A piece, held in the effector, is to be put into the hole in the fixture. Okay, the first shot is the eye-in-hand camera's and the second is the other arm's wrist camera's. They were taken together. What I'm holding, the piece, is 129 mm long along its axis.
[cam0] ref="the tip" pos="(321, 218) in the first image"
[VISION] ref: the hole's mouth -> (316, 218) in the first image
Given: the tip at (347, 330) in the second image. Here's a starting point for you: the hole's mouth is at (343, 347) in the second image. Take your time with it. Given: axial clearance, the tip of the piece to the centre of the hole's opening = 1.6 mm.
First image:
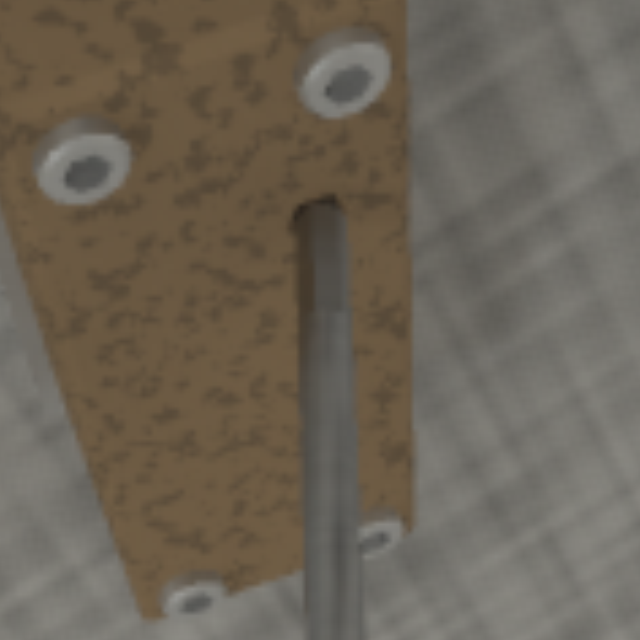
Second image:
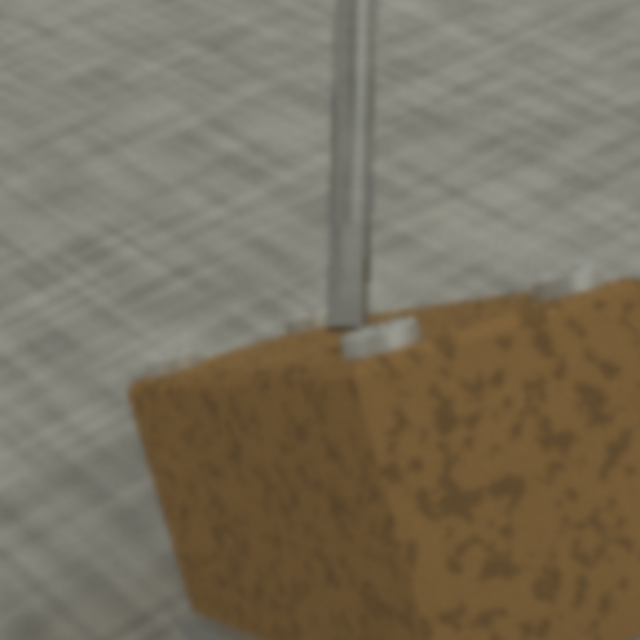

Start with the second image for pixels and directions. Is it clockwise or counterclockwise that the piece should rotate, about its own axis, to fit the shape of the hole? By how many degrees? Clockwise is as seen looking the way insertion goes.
Hard to tell from this view: somewhere between 9° clockwise and 23° counterclockwise. I'd look again from closer, or from another side.
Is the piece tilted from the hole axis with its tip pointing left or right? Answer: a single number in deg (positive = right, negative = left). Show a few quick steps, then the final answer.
Tip at (347, 330)
20 mm back along its center line: (352, 120)
If it were straight, that would be at (289, 125)
The difference has a component of 63.2 px right
At about 10.67 px/mm, that's 63.2 / 10.67 = 5.9 mm
Its back end leans asin(5.9 / 20) = 17° that way, so its tip points left
Answer: -17
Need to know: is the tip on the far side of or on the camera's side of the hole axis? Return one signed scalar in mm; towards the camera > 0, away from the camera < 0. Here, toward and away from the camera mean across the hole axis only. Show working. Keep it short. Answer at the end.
The second image: tip at (347, 330), hole at (343, 347)
The first image: tip at (321, 218), hole at (316, 218)
Let g be the gap along the axis, d the offset away from the second image's camera, and s the offset to the right in the second image
s ≈ 0.8 mm
In the second image it looks 1.5 mm out along the axis: 1.0 g + 0.07 d = 1.5
In the first image it looks 0.3 mm across the axis (right is positive): -0.56 d - 0.83 s = 0.3
Solving: g = 1.6 mm, d = -1.7 mm
Answer: 1.7
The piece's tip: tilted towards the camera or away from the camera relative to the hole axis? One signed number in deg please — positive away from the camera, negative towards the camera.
-6
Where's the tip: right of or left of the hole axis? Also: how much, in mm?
0.8 mm right
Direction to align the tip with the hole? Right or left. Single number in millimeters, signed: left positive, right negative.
0.8
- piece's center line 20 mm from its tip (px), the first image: (328, 441)
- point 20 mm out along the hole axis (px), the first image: (410, 423)
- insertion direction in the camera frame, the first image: [-0.31, -0.86, 0.41]
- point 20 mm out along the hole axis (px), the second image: (285, 145)
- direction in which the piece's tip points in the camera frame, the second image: [-0.03, 1.00, 0.07]
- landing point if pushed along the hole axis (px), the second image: (351, 346)
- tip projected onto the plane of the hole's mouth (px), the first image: (313, 202)
